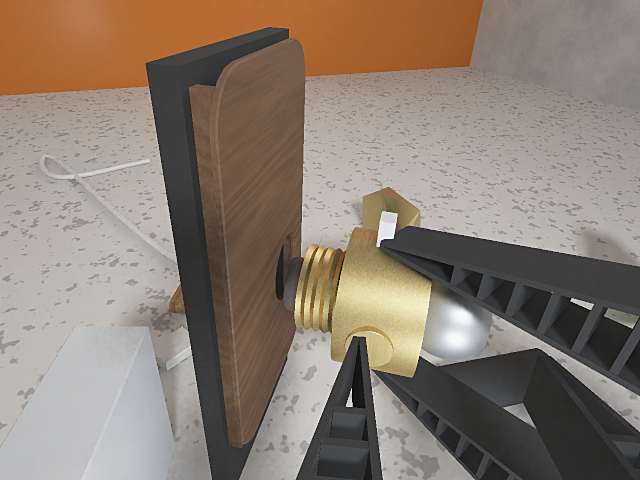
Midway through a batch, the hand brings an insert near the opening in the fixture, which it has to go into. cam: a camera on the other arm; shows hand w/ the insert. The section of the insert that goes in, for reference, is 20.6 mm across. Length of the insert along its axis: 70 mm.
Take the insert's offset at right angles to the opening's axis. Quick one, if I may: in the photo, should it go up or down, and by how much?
Up, 5.8 mm
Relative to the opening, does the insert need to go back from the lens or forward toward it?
Forward toward the lens, 4.1 mm.
